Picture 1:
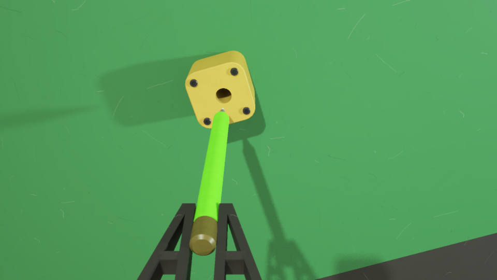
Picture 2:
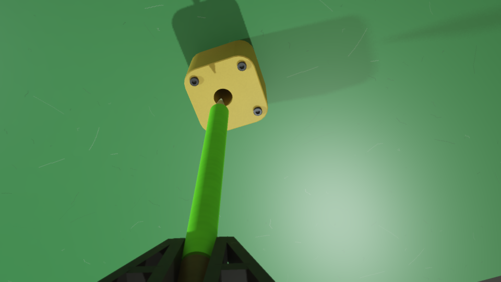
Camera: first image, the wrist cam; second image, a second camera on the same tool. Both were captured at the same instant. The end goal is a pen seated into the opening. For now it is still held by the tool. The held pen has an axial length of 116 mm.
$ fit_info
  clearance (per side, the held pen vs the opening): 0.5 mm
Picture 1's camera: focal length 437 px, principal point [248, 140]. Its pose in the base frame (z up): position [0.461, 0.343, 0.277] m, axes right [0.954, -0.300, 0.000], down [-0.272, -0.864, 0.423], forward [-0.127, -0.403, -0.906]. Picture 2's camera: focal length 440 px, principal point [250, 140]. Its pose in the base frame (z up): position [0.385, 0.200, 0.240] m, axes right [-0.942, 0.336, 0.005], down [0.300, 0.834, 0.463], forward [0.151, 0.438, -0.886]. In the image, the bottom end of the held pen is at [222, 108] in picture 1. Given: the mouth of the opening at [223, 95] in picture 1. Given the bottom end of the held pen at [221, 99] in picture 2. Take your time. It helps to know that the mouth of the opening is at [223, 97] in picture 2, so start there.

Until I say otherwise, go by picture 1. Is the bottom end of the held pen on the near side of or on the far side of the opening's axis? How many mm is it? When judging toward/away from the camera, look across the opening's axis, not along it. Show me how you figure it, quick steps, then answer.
Picture 1: leading end at [222, 108], opening at [223, 95]
Picture 2: leading end at [221, 99], opening at [223, 97]
Let g be the gap along the axis, d the offset away from picture 1's camera, and s the offset to the right in picture 1
s ≈ 0.7 mm
In picture 1 it looks 6.9 mm out along the axis: 0.33 g + 0.94 d = 6.9
In picture 2 it looks 0.9 mm out along the axis: 0.38 g - 0.93 d + 0.02 s = 0.9
Solving: g = 10.9 mm, d = 3.5 mm
Answer: far side, 3.5 mm
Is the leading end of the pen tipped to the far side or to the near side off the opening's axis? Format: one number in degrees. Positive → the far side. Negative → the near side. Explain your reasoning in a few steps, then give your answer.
If it were straight, the pen would be seen about 21° from end-on
It's seen about 21° from end-on
Its back end leans 21 - 21 = 0°
Answer: 0
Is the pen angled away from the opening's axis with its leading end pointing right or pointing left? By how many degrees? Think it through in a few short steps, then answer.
Leading end at [222, 108]
50 mm back along its center line: [216, 149]
If it were straight, that would be at [216, 149]
The difference has a component of 0.0 px right
At about 2.3 px/mm, that's 0.0 / 2.3 = 0.0 mm
Its back end leans asin(0.0 / 50) = 0° that way
Answer: 0°
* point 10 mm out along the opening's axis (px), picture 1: [222, 102]
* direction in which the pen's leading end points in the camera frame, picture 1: [0.00, -0.42, 0.91]
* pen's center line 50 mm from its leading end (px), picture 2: [213, 153]
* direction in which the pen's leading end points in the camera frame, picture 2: [-0.01, -0.46, 0.89]
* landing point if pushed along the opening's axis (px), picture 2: [222, 90]
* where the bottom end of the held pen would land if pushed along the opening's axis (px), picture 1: [223, 101]
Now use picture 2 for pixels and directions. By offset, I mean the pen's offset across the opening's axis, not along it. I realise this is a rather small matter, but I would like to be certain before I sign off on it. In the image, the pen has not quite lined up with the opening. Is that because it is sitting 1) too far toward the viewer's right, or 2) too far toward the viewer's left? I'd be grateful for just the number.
2
